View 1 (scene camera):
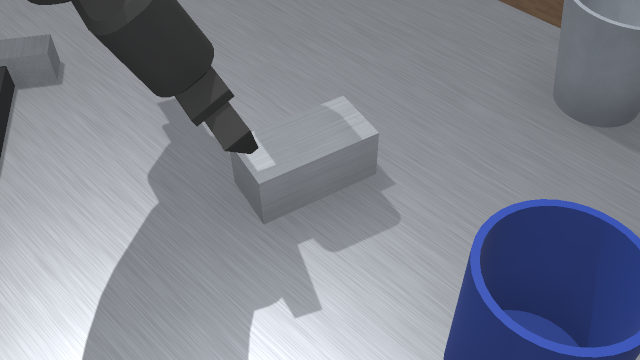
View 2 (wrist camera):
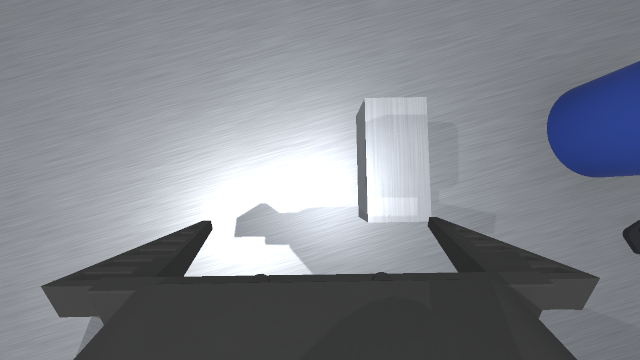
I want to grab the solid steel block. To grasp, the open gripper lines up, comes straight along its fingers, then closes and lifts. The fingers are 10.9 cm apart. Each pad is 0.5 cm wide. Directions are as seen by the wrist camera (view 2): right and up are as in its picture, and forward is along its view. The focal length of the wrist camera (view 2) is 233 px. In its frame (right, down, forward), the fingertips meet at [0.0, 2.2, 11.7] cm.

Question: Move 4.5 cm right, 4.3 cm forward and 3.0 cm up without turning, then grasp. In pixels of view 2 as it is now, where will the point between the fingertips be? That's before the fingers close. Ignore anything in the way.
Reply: [385, 167]

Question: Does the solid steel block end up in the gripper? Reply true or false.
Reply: true
